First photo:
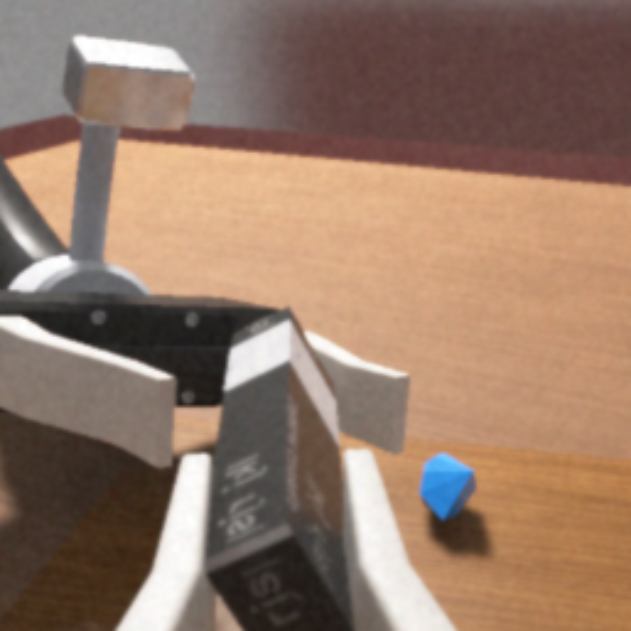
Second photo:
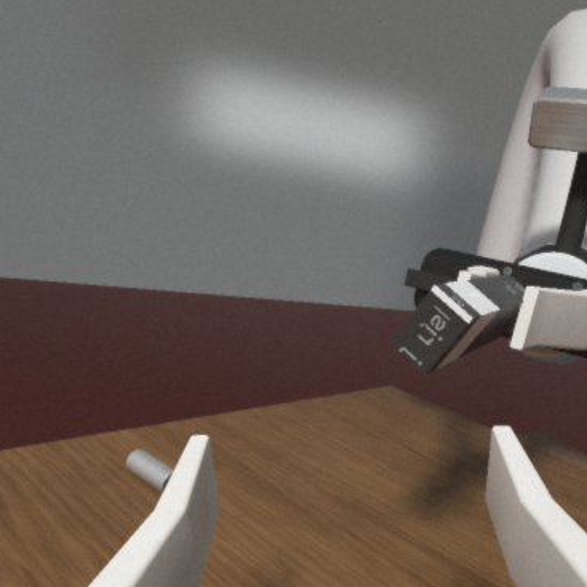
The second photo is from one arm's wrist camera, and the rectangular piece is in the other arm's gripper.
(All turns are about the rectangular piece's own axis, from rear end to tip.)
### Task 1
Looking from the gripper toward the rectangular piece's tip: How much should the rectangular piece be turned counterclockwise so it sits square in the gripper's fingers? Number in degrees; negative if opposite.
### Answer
-27
